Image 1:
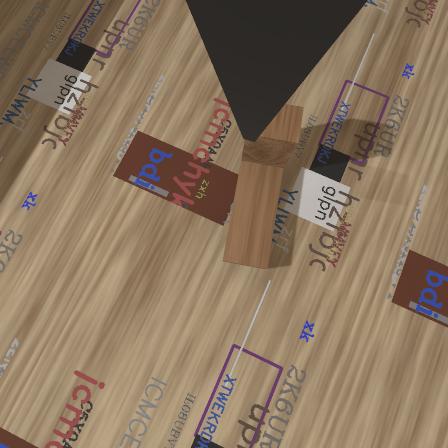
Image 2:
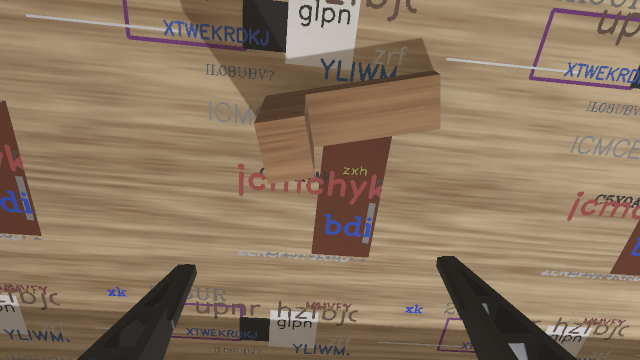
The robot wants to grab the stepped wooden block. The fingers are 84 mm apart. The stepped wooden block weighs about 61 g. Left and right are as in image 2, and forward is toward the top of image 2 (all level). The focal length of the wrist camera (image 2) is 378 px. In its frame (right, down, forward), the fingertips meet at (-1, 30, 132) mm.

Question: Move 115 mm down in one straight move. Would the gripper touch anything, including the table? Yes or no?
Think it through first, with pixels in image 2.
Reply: Path of the gripper's tip: (316, 264) to (313, 146)
Height above the table: 147 mm to 33 mm
Nothing is in the way.
Answer: No
